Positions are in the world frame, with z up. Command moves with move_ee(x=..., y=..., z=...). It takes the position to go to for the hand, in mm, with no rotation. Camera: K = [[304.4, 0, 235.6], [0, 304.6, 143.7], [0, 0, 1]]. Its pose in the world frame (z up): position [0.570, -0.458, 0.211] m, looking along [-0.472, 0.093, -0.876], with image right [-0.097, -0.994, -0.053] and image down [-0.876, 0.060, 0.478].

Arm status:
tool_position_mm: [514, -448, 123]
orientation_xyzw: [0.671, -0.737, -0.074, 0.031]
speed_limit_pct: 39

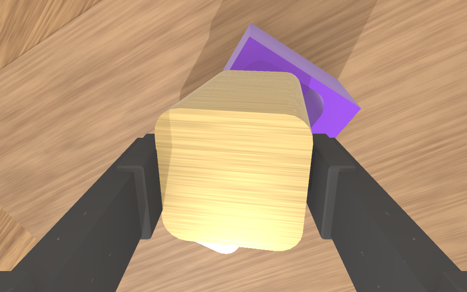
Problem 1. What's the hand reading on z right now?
123 mm

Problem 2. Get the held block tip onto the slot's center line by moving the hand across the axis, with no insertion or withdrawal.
move_ee(x=509, y=-455, z=123)

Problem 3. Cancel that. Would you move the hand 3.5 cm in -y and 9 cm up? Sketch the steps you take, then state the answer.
Now at [514, -448, 123]
Move by [0, -35, 90]
x: 514 + 0 = 514
y: -448 - 35 = -483
z: 123 + 90 = 213
=> move_ee(x=514, y=-483, z=213)
